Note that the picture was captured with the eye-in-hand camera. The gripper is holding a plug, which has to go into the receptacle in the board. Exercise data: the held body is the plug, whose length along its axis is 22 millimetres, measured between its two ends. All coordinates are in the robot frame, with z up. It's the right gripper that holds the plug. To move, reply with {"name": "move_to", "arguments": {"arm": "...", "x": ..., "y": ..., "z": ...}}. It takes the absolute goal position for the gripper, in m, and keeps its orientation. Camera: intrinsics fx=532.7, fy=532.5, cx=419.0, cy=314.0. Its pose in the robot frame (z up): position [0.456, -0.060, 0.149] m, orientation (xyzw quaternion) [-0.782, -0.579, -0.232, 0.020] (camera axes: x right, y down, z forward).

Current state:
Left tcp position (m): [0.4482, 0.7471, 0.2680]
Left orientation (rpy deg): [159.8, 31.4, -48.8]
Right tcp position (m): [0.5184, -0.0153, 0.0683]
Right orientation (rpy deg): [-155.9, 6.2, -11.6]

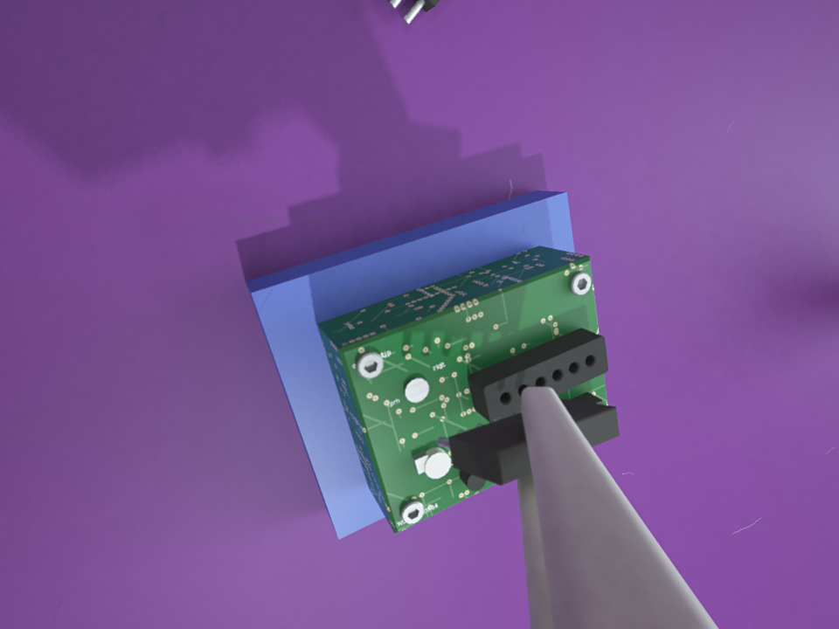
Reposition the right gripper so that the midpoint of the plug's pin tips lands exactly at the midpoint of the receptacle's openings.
{"name": "move_to", "arguments": {"arm": "right", "x": 0.5189, "y": 0.0067, "z": 0.0607}}
